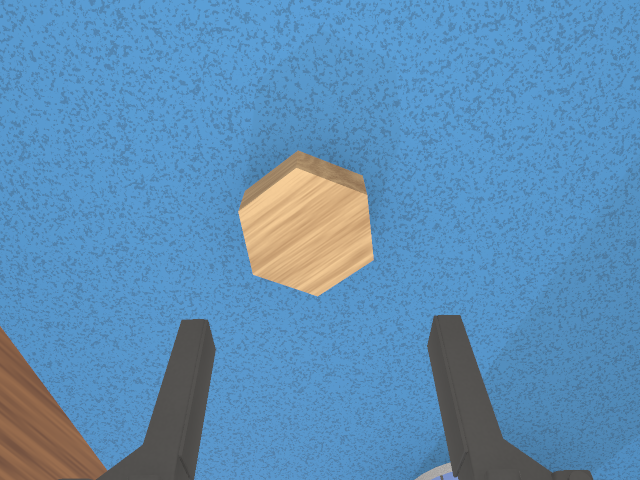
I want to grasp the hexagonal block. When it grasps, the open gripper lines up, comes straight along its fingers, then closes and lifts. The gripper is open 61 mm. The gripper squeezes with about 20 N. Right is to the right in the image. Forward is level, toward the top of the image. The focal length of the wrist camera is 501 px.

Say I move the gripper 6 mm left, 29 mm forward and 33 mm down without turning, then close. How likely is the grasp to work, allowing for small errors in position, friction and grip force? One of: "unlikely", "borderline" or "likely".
borderline
